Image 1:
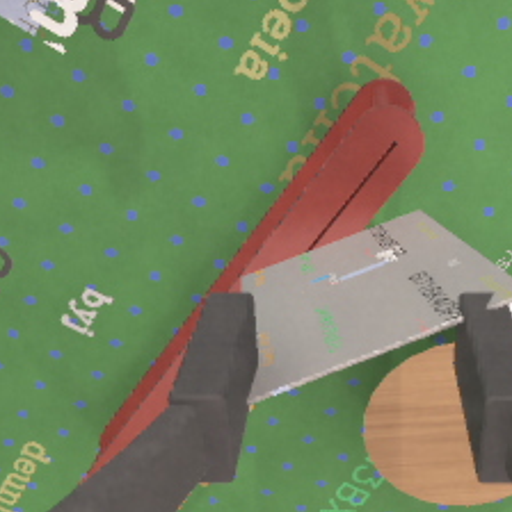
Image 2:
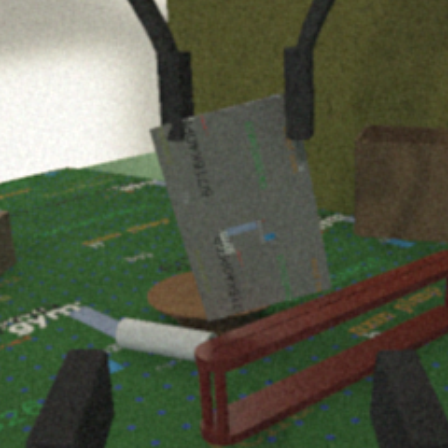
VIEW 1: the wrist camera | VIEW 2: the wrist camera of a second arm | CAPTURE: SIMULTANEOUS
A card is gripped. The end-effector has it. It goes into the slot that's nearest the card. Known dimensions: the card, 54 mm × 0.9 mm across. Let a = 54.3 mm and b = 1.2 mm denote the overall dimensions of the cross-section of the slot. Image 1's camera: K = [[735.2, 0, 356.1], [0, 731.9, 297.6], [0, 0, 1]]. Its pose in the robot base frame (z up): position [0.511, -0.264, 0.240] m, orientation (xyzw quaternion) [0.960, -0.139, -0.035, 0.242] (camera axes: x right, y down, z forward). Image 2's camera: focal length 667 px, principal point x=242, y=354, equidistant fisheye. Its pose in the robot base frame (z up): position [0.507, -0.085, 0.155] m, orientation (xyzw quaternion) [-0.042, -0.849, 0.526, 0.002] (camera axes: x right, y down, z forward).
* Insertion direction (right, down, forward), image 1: [0.00, -0.47, 0.88]
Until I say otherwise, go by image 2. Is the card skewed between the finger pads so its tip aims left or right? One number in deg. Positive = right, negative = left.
8.5
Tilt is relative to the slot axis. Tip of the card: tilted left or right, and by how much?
Right by 10.5°
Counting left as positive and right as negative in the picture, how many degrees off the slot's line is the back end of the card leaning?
10.5°
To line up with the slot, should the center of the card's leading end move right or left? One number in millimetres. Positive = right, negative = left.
-2.7
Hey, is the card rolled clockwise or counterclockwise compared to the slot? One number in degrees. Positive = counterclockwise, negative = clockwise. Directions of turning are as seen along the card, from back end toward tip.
-34.2
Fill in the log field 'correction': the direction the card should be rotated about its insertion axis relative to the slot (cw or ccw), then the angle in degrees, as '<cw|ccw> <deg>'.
ccw 34.2
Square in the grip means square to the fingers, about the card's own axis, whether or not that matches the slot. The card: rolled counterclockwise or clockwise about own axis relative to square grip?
Counterclockwise
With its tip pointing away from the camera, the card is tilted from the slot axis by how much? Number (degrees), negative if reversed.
10.0
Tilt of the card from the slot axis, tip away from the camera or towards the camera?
Away
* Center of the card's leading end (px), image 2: x=270, y=304
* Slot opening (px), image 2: x=264, y=329
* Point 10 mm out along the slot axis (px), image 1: x=336, y=227
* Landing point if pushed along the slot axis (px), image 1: x=332, y=231
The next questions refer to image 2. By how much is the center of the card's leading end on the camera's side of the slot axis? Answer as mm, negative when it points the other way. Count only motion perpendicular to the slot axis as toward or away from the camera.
-4.9
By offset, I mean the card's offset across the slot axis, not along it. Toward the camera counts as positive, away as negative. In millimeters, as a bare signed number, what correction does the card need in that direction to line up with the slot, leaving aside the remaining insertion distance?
4.9
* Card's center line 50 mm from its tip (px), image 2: x=243, y=197
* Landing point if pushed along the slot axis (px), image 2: x=270, y=324
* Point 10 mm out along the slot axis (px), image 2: x=263, y=307
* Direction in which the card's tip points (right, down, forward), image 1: [-0.15, -0.28, 0.95]
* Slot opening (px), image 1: x=337, y=214
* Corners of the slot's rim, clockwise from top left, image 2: x=214, y=348, x=306, y=311, x=308, y=312, x=216, y=349
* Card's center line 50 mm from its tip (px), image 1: x=357, y=292
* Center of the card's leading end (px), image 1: x=331, y=244
